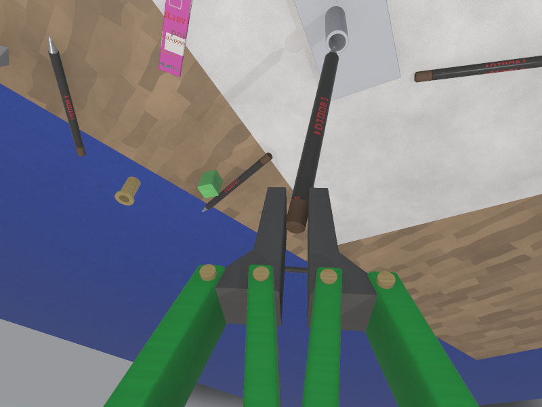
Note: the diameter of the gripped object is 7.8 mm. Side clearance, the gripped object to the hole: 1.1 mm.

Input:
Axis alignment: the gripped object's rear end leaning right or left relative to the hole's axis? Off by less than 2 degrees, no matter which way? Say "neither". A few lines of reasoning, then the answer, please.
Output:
Leading end at (334, 46)
50 mm back along its center line: (322, 102)
If it were straight, that would be at (337, 89)
The difference has a component of 16.2 px left
At about 2.13 px/mm, that's 16.2 / 2.13 = 7.6 mm
Its rear end leans asin(7.6 / 50) = 9° that way, so its leading end points right
So: Left

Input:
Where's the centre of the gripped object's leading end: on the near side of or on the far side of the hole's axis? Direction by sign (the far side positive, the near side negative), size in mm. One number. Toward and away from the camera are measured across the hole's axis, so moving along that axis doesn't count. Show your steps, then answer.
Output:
Leading end at (334, 46), hole at (337, 42)
Gap along the axis ≈ 6.5 mm
Pushed straight in, it lands at (334, 42)
Its miss has a component of 0.8 px to the near side
Scale that way ≈ 1.74 px/mm
Offset = 0.8 / 1.74 = 0.5 mm
So: -0.5

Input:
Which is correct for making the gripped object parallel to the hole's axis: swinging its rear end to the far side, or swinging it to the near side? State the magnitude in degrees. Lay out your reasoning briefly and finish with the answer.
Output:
Leading end at (334, 46)
50 mm back along its center line: (322, 102)
If it were straight, that would be at (337, 89)
The difference has a component of 11.7 px to the far side
At about 1.9 px/mm, that's 11.7 / 1.9 = 6.2 mm
Its rear end leans asin(6.2 / 50) = 7° that way, so its leading end points to the near side
So: 7 degrees to the near side

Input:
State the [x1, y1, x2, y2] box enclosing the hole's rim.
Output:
[328, 33, 345, 51]

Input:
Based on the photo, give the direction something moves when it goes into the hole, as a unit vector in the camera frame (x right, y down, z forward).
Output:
[0.11, -0.72, 0.68]

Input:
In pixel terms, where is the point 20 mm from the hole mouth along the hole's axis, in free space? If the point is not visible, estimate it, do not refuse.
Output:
(338, 57)

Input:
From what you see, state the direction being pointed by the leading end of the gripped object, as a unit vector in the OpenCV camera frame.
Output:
[0.23, -0.80, 0.55]

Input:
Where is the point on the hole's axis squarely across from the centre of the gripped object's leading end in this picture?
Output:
(337, 47)

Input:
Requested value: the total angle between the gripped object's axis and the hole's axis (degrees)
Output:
11
